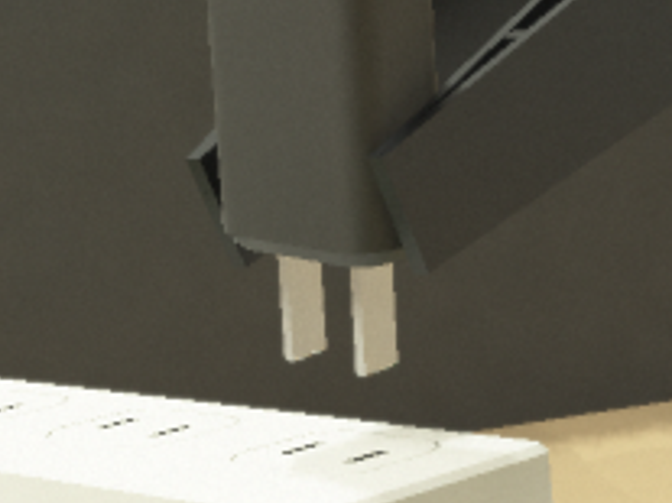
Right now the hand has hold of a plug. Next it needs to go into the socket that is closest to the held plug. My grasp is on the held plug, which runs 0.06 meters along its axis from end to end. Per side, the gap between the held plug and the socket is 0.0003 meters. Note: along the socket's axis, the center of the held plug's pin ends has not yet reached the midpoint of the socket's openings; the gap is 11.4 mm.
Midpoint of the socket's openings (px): [334, 452]
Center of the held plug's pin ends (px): [341, 362]
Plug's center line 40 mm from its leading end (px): [322, 62]
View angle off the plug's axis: 73°
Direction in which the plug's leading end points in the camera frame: [0.04, 0.97, 0.25]
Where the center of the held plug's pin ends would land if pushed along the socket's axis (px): [349, 447]
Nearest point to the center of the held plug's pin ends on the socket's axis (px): [325, 367]
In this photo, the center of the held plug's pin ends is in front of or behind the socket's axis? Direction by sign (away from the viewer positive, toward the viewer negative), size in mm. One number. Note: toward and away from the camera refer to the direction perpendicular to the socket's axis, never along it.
1.9
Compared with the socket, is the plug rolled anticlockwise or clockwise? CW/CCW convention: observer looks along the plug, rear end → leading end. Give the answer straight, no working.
Anticlockwise
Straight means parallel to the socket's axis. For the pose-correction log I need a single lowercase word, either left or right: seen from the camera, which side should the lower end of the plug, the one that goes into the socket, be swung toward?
right
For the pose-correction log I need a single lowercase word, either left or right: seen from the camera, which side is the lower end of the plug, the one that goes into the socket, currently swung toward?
left
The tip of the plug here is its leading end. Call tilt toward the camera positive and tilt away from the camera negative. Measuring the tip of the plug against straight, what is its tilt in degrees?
-7°
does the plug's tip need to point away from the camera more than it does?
no
